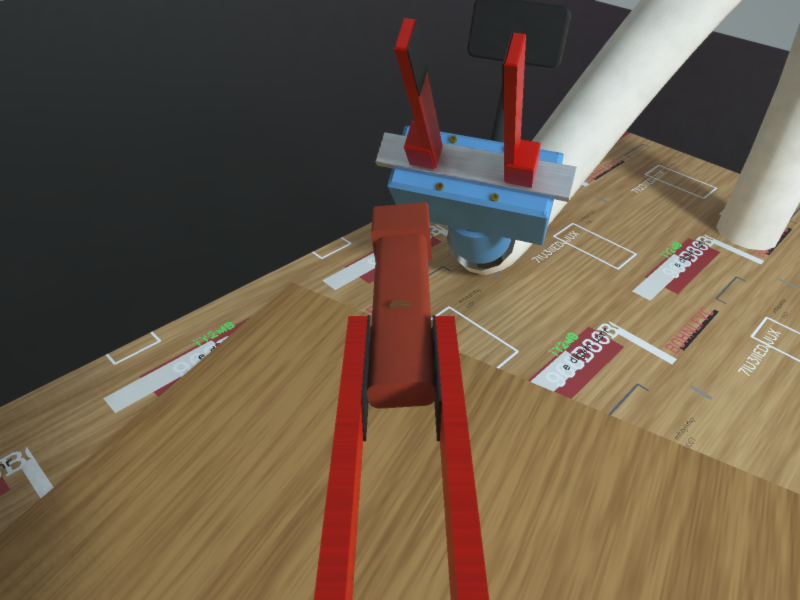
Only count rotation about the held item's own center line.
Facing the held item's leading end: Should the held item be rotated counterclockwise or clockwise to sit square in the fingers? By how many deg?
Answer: 5° counterclockwise
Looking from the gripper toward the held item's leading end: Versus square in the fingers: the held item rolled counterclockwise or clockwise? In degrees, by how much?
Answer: 5° counterclockwise
